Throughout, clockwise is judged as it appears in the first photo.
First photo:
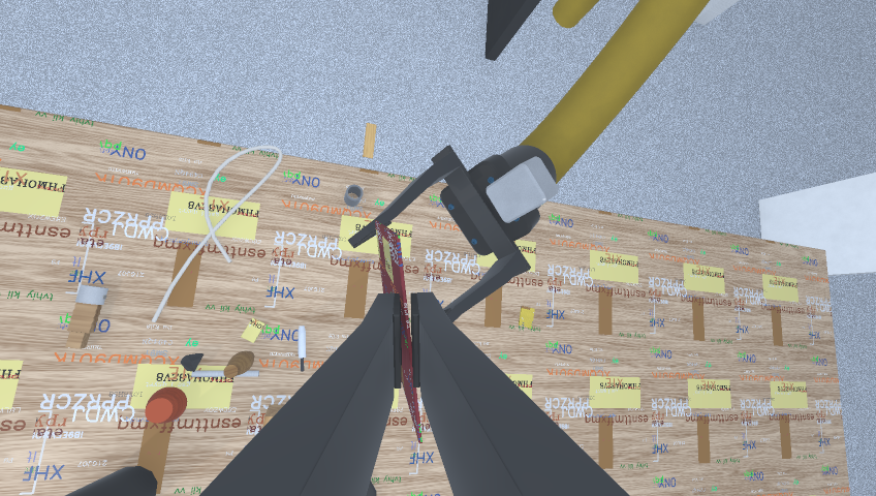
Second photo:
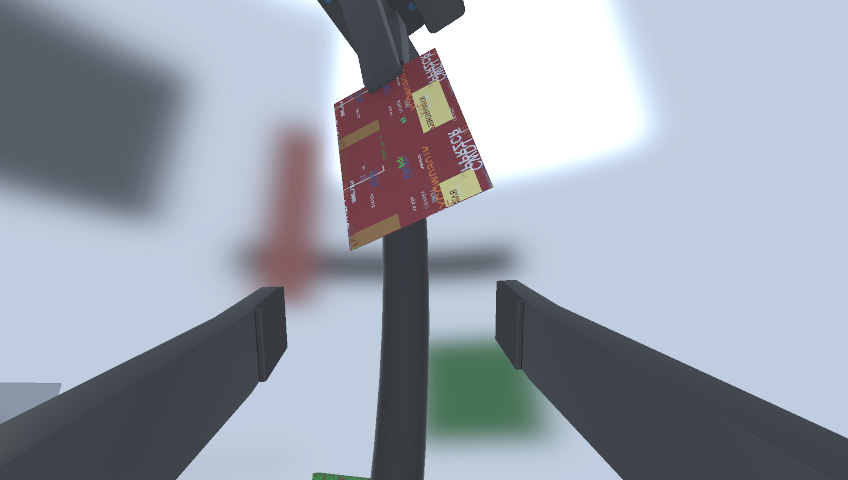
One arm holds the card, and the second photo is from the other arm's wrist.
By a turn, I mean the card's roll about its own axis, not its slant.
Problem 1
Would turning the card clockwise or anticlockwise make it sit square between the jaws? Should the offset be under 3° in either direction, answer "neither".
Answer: Clockwise
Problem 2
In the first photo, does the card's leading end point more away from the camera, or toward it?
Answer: Away
